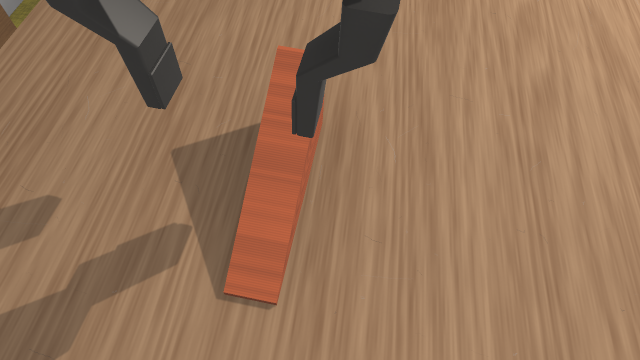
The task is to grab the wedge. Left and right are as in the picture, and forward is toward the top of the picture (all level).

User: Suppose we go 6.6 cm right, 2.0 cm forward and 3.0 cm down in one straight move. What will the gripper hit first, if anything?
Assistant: The wedge
